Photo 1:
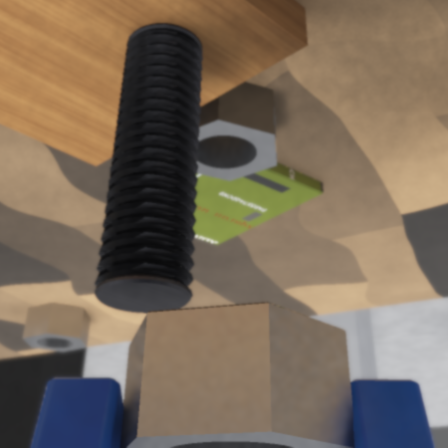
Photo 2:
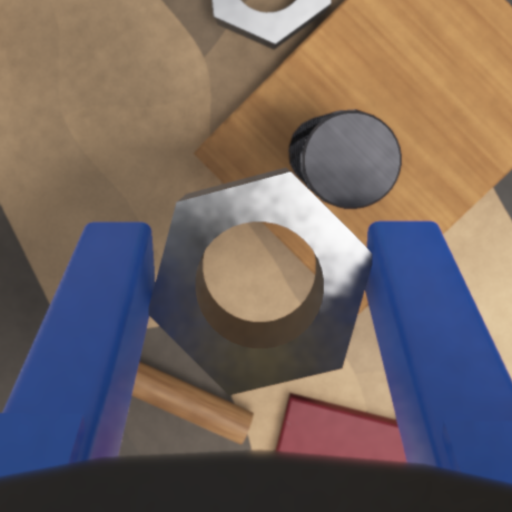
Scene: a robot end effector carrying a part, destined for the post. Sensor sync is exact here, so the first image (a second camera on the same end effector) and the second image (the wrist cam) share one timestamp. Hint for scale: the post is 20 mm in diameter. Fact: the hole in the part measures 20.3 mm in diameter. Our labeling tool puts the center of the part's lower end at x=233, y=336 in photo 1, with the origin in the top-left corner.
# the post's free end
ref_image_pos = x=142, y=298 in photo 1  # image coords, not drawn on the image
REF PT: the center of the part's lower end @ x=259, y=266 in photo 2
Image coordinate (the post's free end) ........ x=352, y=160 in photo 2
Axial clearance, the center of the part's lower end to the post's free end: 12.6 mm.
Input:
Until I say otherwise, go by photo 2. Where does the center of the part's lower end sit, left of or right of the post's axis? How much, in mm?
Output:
18 mm left
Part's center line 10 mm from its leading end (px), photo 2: x=259, y=276
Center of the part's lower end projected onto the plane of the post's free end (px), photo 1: x=234, y=264
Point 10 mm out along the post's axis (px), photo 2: x=359, y=162
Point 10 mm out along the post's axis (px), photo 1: x=138, y=351
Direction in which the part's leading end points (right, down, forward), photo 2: [0.08, -0.06, 1.00]
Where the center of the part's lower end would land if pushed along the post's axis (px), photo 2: x=258, y=255

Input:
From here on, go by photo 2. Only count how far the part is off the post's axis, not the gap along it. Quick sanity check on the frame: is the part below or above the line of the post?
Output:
Below
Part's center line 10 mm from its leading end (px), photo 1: x=233, y=402

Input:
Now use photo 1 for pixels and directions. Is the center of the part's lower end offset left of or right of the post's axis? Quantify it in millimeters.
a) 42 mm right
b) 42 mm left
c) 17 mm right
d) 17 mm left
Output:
c

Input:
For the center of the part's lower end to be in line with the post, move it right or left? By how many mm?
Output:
17 mm left

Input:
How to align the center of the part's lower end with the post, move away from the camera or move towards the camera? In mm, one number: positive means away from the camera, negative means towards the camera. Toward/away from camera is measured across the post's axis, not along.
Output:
20

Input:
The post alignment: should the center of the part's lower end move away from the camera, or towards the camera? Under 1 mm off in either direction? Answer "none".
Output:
Away
